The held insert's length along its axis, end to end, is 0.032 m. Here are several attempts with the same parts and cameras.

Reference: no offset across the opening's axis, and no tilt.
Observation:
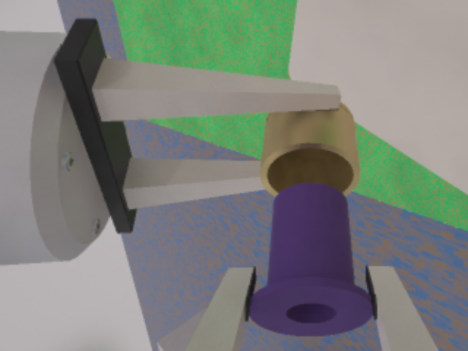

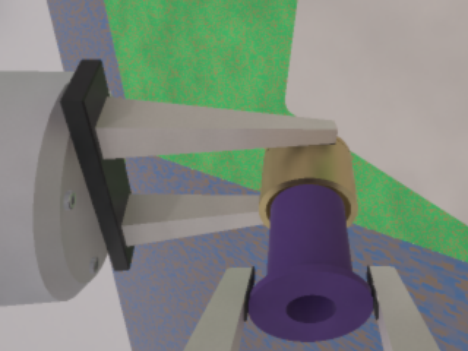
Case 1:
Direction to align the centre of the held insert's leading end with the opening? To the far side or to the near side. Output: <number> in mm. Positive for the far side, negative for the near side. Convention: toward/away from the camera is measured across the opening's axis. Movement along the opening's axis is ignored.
7

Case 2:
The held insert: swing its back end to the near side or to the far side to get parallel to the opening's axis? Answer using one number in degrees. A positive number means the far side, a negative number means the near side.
4

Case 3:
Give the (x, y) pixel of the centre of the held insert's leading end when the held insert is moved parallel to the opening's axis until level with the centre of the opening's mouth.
[307, 198]
